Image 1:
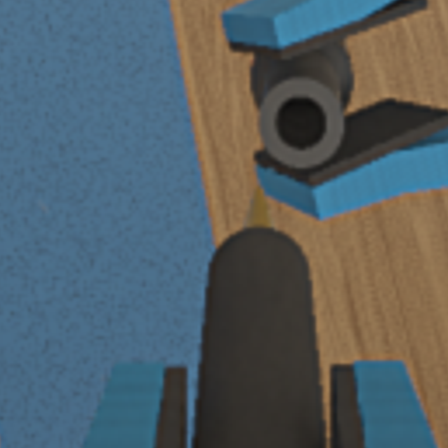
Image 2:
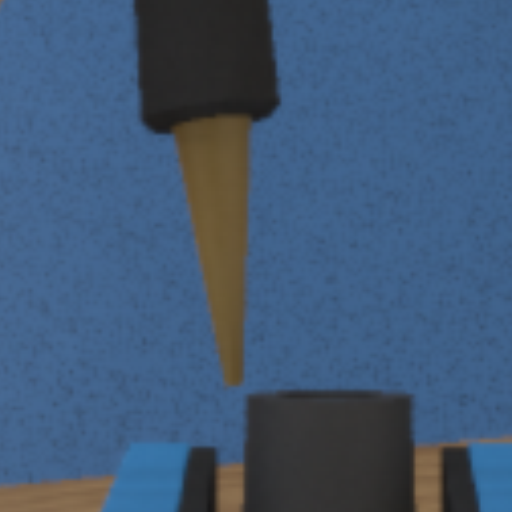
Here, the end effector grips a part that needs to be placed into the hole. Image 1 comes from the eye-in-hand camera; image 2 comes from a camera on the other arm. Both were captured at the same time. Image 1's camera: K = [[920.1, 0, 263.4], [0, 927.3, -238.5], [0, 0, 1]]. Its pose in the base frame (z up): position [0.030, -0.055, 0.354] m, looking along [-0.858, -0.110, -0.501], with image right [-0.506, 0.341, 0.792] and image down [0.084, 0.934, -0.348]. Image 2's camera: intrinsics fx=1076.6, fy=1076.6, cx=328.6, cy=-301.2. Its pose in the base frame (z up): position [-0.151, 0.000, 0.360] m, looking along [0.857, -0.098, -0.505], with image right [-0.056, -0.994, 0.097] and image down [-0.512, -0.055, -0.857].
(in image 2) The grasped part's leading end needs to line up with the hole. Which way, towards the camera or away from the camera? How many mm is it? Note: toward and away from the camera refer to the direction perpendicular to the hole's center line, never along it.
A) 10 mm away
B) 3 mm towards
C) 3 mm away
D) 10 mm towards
D
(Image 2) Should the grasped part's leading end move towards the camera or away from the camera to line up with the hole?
towards
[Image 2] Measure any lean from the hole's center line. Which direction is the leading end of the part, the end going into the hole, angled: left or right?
right
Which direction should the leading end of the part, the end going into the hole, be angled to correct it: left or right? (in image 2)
left
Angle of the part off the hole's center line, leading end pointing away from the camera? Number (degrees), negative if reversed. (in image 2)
1
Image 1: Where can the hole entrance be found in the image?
(300, 122)
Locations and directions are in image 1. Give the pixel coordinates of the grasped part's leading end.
(258, 190)
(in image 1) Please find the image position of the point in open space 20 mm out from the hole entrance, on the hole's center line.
(300, 161)
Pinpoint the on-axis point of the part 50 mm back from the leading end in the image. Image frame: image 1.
(259, 408)
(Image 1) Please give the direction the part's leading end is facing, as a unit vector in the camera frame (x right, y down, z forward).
[-0.01, -0.03, 1.00]
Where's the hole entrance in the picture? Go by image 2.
(329, 395)
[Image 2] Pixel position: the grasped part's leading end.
(234, 385)
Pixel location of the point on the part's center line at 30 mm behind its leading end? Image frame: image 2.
(207, 61)
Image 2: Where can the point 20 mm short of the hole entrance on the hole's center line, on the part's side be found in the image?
(329, 149)
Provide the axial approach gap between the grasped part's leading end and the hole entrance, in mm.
0 mm
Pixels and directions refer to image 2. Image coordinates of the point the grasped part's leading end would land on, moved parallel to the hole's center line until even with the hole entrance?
(233, 388)
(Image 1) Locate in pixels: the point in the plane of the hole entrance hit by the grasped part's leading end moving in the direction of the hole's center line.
(258, 190)
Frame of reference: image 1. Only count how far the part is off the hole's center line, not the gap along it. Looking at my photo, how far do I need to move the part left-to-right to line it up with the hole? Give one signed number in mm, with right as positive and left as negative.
+6 mm
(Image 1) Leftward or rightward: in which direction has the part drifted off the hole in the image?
Leftward
